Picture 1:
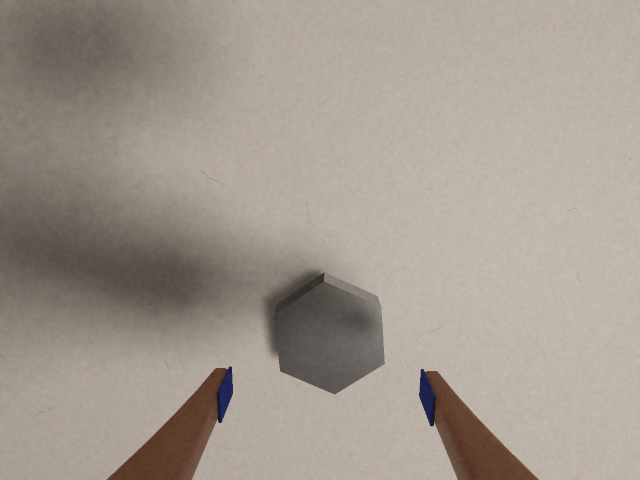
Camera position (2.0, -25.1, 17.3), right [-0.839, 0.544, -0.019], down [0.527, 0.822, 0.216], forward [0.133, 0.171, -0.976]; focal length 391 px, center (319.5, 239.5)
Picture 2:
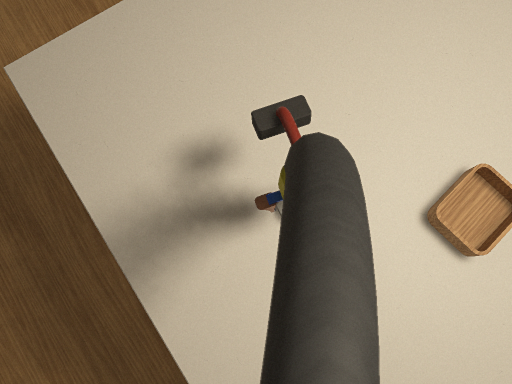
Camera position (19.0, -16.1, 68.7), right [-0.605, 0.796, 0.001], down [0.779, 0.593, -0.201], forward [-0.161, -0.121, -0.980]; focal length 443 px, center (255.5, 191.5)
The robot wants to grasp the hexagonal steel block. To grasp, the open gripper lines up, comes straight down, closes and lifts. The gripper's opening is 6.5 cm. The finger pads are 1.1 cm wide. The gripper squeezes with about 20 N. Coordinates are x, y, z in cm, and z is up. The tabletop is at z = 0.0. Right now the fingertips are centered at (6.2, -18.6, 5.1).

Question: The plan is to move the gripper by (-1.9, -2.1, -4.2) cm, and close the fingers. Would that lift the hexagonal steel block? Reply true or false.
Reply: false

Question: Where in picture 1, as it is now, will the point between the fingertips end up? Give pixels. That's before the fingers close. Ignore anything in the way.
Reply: (336, 268)

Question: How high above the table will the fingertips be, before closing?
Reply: 0.8 cm

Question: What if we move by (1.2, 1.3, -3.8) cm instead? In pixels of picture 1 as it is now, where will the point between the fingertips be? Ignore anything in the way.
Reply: (320, 368)

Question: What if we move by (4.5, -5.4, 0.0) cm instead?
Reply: (127, 324)

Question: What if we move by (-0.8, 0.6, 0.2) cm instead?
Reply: (353, 386)

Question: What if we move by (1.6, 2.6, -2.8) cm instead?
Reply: (327, 407)

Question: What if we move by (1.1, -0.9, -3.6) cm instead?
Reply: (293, 330)
